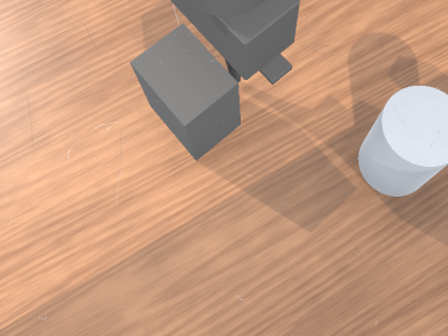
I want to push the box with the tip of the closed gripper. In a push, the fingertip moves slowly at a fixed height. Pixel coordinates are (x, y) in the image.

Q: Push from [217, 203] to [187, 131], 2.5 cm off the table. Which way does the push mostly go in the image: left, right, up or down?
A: up

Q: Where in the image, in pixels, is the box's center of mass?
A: [190, 95]

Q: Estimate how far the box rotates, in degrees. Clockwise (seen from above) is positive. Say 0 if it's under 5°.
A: 11
